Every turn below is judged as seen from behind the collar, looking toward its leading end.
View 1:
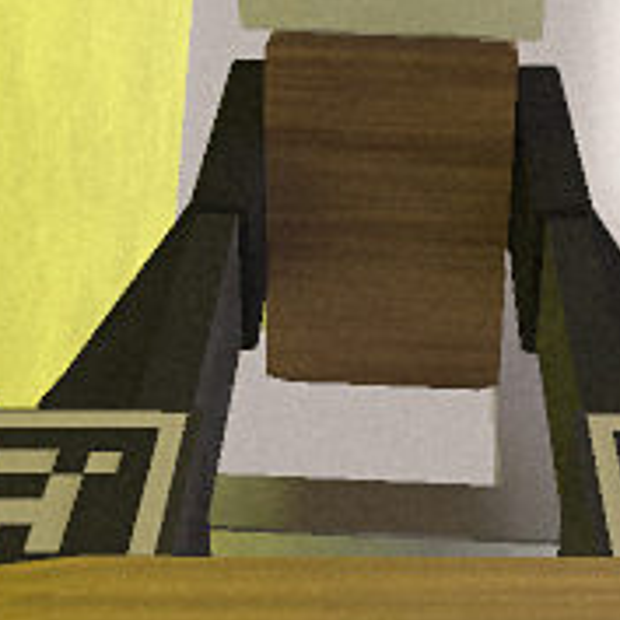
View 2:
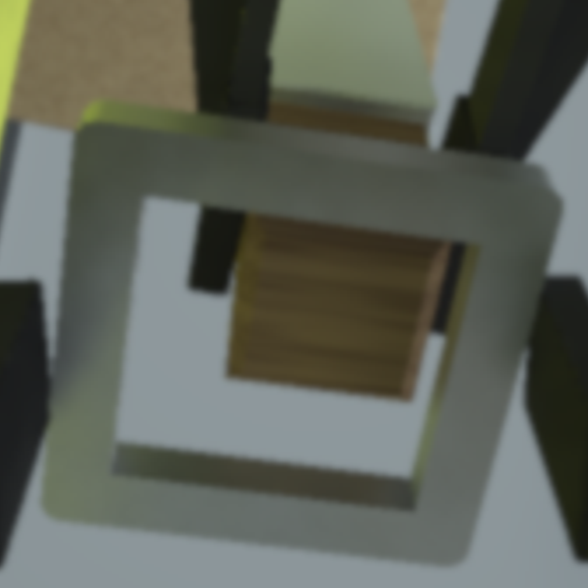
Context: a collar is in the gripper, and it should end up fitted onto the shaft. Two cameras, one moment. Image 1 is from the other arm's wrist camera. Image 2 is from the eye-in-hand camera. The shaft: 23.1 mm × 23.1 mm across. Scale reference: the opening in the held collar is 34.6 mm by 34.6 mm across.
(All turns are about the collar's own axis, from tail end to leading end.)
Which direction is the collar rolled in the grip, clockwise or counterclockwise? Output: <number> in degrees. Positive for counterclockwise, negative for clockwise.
-9
